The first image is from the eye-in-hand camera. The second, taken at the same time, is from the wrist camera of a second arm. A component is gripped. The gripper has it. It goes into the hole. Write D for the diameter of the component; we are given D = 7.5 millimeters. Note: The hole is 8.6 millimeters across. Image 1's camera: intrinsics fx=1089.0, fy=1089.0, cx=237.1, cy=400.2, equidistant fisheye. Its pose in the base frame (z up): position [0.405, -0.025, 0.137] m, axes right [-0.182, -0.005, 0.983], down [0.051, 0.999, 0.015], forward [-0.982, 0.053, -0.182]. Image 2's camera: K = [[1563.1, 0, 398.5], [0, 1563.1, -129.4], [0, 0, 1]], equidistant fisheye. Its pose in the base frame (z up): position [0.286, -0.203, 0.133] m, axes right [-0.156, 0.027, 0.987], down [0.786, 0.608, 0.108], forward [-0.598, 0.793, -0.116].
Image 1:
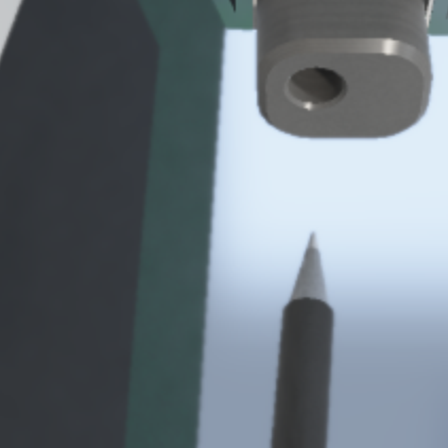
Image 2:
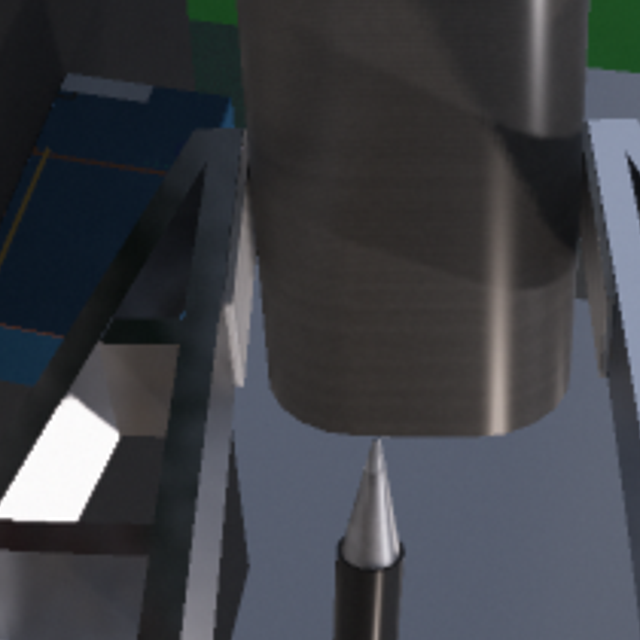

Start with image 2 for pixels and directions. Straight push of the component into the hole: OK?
No. Swing the component's tail end 4° to the right and 8° further from the camera, pivoting on its leading end. Shift the component 11 mm nearer to the camera. Then guide it straight in.
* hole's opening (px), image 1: (315,88)
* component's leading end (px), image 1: (313,233)
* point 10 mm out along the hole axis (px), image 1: (317,138)
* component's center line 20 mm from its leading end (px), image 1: (306,337)
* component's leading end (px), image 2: (376,439)
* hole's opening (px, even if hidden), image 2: (370,374)
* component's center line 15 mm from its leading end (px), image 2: (370,544)
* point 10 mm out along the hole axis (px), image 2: (373,450)
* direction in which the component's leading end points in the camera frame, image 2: [0.05, -0.96, -0.28]
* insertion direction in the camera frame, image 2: [-0.02, -0.91, -0.41]
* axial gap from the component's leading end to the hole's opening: 20 mm
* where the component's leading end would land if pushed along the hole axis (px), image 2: (371,298)
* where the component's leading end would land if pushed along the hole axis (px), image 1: (311,134)

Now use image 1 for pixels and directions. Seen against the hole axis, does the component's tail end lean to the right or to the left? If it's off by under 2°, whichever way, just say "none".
left
